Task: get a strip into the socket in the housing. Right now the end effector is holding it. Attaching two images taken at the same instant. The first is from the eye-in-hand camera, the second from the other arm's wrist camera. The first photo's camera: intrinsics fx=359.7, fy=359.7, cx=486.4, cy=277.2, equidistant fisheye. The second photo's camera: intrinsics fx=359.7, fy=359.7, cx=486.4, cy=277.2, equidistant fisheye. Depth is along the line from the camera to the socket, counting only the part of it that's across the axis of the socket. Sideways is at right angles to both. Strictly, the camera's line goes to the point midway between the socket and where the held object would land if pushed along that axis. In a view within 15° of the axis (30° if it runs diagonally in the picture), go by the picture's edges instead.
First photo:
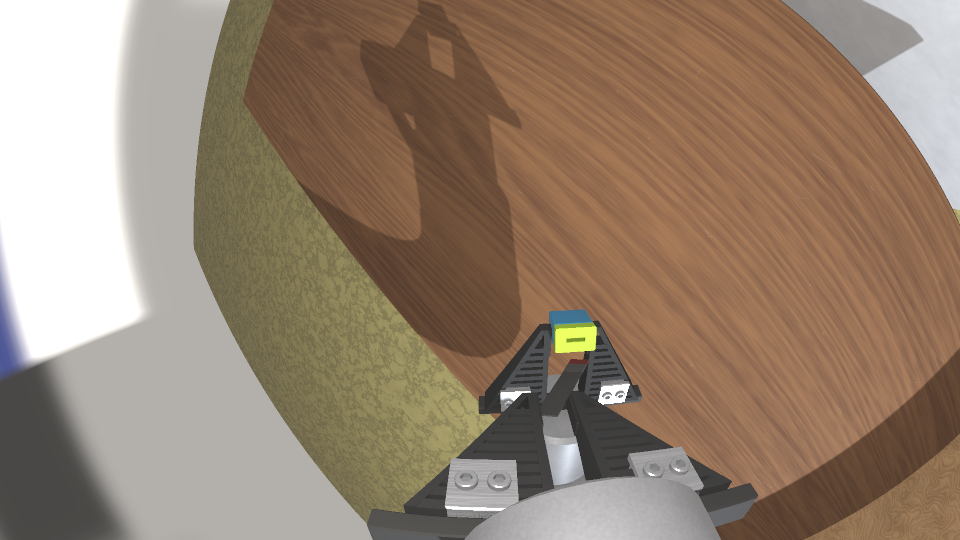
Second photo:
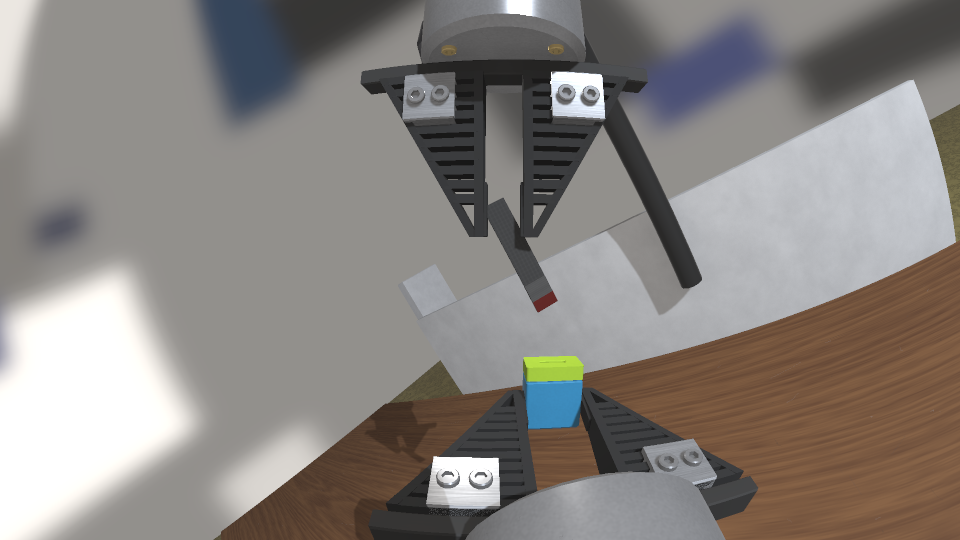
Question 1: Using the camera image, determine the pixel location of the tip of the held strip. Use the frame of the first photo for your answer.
(579, 360)
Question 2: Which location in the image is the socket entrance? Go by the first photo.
(576, 339)
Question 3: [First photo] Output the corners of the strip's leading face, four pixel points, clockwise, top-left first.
(570, 359), (588, 359), (588, 361), (571, 361)
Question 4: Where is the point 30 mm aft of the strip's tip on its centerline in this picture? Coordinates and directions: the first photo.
(556, 399)
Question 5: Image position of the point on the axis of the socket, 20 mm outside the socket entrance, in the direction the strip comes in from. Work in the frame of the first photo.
(585, 360)
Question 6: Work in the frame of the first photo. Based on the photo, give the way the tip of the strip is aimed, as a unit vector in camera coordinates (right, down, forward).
[0.49, -0.28, 0.82]
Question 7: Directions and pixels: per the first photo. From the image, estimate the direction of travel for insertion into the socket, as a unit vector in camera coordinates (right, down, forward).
[0.02, -0.27, 0.96]
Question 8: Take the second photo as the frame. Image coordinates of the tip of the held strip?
(547, 306)
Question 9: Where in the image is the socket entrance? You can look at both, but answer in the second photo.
(552, 361)
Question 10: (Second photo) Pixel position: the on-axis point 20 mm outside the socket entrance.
(554, 305)
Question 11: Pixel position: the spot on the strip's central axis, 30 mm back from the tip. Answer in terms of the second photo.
(506, 228)
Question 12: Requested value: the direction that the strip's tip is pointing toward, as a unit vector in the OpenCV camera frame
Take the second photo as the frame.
[0.47, 0.88, 0.09]
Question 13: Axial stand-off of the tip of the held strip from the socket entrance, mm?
20 mm
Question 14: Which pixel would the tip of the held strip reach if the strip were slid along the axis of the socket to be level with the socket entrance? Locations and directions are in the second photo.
(546, 361)
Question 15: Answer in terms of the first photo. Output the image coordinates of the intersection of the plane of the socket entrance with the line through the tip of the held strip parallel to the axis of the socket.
(571, 340)
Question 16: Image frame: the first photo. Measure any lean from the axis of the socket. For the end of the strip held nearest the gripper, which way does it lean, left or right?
left
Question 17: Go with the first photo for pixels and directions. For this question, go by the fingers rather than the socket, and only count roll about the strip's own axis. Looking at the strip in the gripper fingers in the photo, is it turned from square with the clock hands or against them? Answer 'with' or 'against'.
against
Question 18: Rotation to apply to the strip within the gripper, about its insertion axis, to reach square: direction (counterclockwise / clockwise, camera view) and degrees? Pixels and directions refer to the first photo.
clockwise, 15°
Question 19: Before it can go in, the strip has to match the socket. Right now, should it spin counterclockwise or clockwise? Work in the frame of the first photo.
clockwise
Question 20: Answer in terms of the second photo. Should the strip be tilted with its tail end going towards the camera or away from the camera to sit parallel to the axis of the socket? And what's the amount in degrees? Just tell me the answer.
Away, 7°
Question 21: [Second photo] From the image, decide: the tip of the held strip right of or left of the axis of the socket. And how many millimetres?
Left, 2 mm
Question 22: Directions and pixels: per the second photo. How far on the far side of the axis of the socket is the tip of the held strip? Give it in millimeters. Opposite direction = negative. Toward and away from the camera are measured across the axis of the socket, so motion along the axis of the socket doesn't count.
-1
